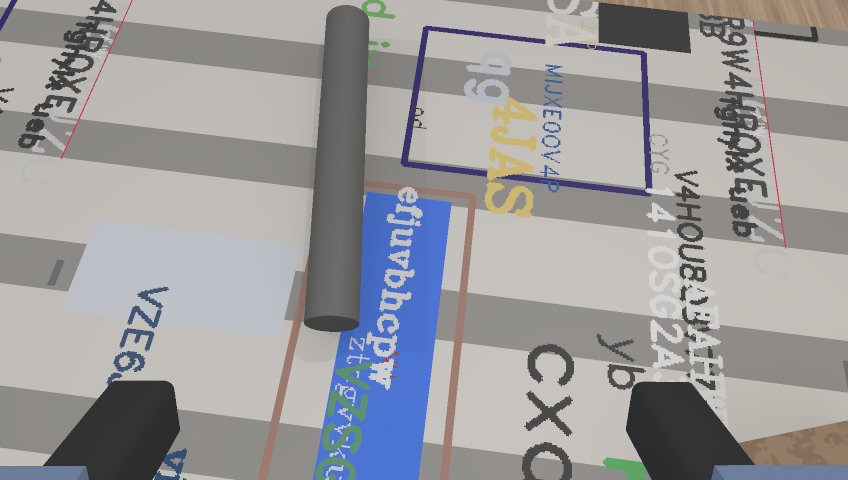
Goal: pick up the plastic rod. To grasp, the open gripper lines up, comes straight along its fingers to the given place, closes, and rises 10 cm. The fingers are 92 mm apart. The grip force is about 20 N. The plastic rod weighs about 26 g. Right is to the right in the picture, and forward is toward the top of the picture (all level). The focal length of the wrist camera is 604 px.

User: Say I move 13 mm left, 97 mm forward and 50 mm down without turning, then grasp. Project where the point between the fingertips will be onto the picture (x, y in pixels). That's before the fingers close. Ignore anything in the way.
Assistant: (371, 145)

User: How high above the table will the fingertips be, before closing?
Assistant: 12 mm

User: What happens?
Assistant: It's held firmly, and lifts cleanly.

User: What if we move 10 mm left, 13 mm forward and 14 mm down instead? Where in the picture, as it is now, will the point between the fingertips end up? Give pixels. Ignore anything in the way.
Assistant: (365, 356)
